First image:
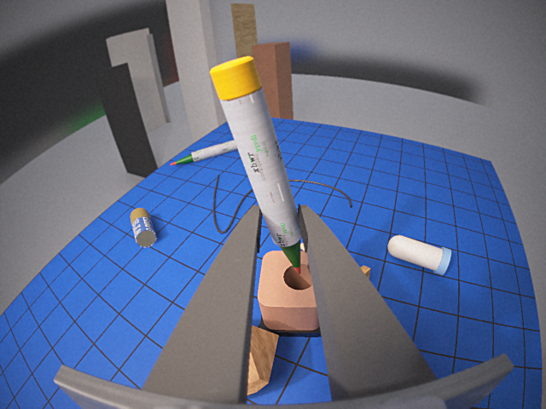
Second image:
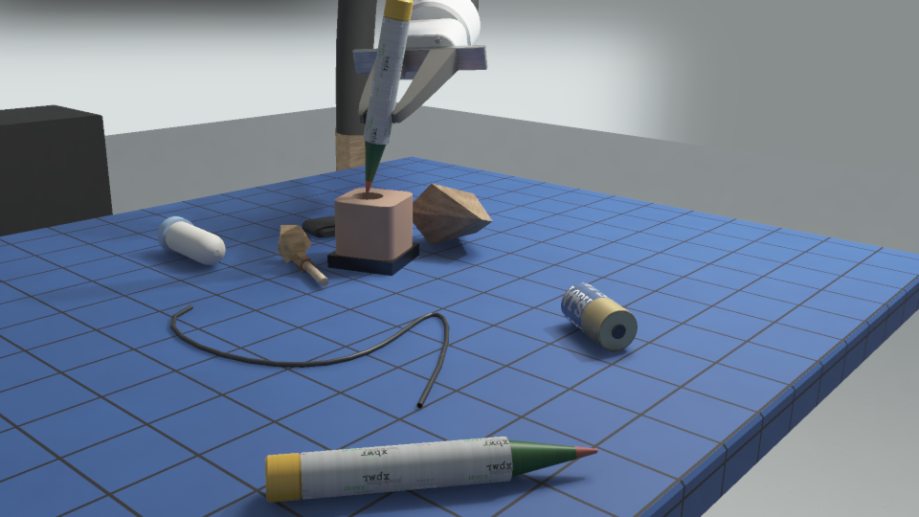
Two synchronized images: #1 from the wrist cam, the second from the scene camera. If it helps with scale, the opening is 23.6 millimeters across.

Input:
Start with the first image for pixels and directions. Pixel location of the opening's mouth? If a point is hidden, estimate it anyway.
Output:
[299, 276]
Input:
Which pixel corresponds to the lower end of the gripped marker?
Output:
[299, 272]
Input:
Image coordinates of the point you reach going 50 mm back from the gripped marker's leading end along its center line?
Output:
[283, 224]
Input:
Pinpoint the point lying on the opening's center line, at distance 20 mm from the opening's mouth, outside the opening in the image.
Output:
[299, 259]
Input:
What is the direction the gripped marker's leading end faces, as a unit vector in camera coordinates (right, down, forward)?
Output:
[0.25, 0.75, 0.61]
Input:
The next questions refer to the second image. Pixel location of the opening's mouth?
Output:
[367, 196]
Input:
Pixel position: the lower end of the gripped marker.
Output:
[366, 193]
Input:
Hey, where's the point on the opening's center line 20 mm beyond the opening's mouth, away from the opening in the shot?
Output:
[367, 169]
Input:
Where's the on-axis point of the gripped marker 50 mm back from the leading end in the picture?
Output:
[377, 128]
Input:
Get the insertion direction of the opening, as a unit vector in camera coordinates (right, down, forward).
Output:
[-0.02, 0.95, 0.30]
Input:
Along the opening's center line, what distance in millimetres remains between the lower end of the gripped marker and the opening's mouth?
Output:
2.2 mm
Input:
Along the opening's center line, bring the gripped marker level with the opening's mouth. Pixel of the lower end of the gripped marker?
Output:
[367, 196]
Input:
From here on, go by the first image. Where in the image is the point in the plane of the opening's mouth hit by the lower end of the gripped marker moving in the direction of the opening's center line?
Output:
[299, 274]
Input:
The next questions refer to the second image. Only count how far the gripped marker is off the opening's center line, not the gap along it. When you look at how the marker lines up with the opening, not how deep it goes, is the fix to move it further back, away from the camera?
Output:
Yes
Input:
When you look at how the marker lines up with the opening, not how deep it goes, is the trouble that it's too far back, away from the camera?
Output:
No
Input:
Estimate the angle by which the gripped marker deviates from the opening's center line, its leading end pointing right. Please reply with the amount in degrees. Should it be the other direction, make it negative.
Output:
-10
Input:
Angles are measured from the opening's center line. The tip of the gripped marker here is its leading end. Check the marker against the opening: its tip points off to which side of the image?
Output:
Left
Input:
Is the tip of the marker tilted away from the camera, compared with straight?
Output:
Yes
